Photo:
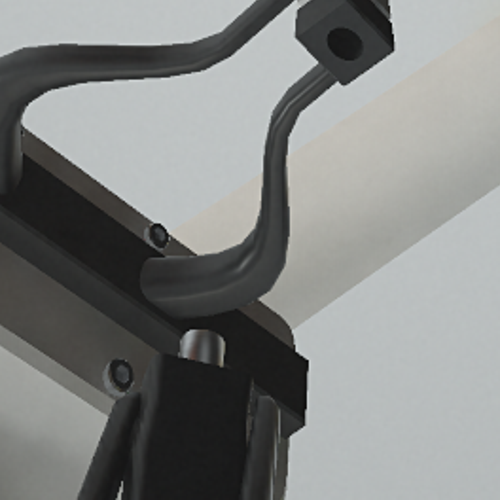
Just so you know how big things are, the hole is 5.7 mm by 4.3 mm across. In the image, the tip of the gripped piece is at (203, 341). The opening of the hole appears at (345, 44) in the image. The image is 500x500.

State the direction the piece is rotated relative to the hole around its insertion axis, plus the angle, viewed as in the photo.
counterclockwise, 30°

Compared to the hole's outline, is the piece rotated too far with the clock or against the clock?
against

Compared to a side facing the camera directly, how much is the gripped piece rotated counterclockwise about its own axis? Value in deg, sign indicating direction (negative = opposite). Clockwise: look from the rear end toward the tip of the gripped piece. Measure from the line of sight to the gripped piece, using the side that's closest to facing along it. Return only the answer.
-12

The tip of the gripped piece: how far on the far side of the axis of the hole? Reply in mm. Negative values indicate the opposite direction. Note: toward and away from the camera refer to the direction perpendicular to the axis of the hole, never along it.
+30

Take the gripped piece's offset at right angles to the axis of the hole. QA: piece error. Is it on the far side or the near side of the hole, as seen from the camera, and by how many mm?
Far side, 30 mm

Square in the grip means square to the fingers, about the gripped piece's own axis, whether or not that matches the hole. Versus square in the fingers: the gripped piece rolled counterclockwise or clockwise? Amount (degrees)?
clockwise, 19 degrees

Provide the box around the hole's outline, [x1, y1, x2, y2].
[326, 27, 363, 60]

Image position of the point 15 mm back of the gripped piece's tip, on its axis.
(186, 468)

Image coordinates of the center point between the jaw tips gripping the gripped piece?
(199, 407)

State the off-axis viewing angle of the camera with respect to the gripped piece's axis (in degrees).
49 degrees

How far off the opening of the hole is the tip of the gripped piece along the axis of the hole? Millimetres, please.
20 mm

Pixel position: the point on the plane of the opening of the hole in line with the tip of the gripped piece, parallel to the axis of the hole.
(222, 216)

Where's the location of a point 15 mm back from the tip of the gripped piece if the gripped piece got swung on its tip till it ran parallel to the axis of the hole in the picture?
(183, 470)

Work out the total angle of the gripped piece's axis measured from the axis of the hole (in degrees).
2 degrees
